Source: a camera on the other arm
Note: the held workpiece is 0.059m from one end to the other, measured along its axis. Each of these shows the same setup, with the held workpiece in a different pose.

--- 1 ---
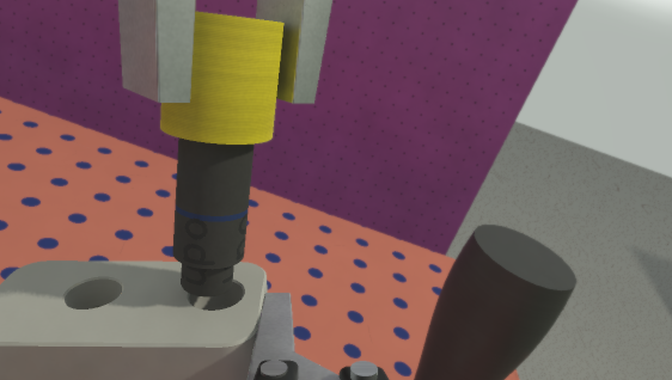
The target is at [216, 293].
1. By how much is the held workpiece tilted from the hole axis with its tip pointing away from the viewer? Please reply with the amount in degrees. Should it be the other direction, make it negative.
-4
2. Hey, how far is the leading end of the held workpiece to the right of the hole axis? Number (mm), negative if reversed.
-2.0
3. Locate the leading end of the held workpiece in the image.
[206, 284]
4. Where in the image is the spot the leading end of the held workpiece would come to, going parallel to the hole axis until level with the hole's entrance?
[207, 293]

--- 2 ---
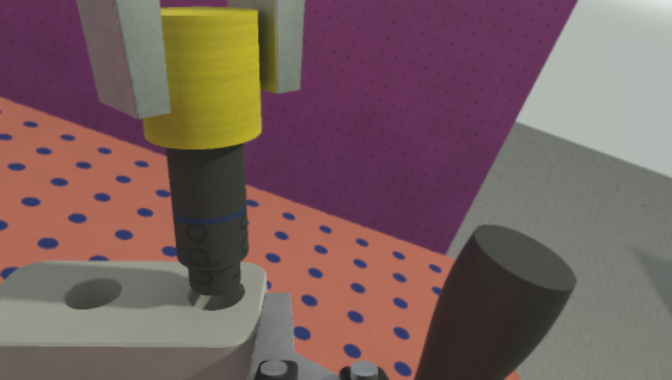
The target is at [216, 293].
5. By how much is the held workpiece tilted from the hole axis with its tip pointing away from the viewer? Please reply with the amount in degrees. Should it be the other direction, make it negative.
0
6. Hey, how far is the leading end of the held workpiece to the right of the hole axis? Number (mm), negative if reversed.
0.0
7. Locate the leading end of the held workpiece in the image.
[215, 281]
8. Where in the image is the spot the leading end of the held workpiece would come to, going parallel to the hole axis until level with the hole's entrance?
[216, 293]

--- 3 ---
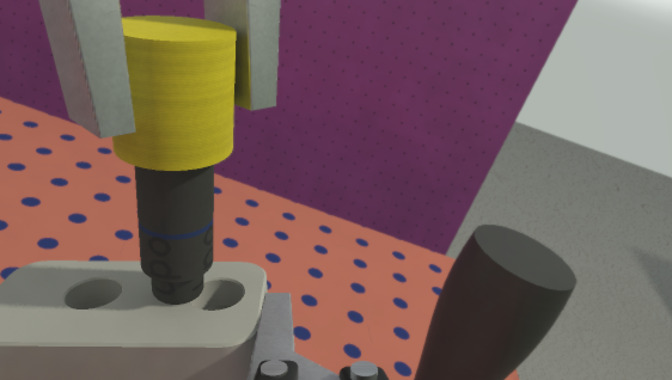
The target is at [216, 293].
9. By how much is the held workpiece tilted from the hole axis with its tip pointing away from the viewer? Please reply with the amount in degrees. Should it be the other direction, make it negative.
5
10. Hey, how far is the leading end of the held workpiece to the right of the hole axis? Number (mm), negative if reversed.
-8.4
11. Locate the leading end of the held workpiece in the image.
[178, 288]
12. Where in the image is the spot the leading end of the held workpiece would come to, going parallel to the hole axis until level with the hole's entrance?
[178, 291]

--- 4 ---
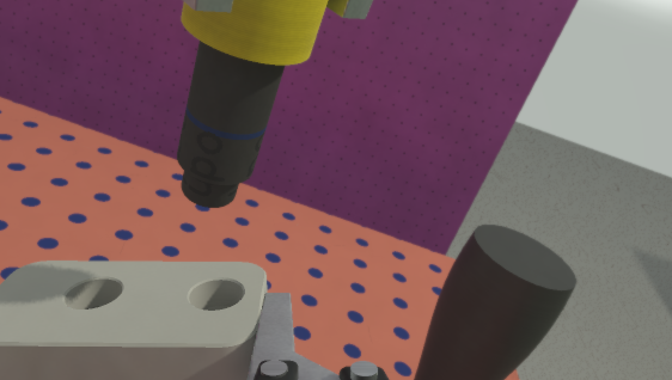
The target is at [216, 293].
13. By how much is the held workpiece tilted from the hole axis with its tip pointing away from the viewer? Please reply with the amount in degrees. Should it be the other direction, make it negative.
16
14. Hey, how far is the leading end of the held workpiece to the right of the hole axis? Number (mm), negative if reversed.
-0.1
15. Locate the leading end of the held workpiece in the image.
[208, 191]
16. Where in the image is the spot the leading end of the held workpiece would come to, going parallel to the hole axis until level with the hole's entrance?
[215, 292]

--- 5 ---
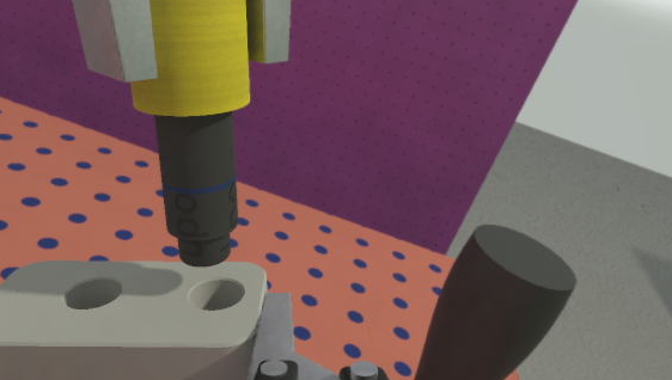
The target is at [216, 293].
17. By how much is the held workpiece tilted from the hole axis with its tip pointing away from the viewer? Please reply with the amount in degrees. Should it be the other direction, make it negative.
0
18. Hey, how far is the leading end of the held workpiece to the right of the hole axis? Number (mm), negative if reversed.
-1.8
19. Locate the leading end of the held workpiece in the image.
[205, 254]
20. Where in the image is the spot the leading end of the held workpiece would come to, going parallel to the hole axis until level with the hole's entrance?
[207, 285]

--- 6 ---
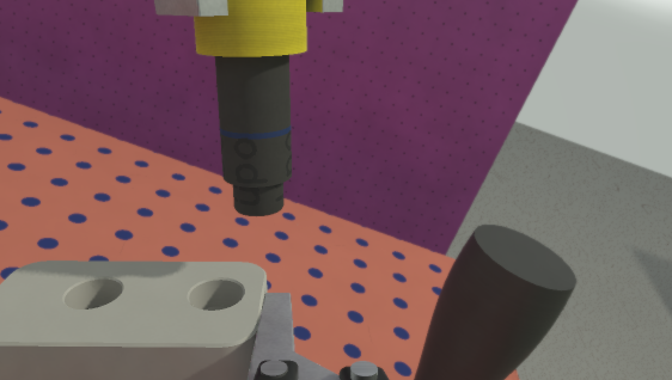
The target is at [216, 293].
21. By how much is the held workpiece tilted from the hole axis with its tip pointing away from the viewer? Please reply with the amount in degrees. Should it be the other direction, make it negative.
-3
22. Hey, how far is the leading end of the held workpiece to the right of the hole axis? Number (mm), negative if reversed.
10.9
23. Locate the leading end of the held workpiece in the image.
[259, 207]
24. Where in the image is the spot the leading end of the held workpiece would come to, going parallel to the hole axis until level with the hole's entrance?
[261, 272]

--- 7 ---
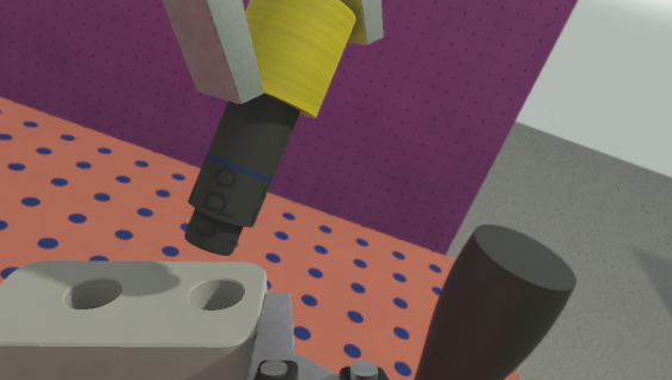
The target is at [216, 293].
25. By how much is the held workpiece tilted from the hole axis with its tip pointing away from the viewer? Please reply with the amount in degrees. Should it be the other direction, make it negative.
-14
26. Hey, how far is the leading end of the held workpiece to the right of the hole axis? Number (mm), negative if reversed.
-1.0
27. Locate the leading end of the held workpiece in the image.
[208, 245]
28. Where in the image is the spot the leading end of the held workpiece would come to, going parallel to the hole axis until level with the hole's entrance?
[211, 288]

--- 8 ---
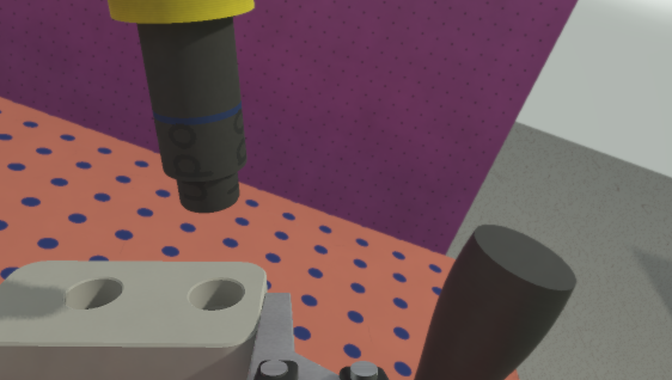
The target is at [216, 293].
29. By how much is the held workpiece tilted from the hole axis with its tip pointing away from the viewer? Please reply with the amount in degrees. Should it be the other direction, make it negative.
5
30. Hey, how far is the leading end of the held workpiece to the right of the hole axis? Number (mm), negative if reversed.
0.2
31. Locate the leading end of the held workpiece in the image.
[210, 198]
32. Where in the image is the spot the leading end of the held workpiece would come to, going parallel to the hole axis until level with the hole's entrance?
[219, 314]
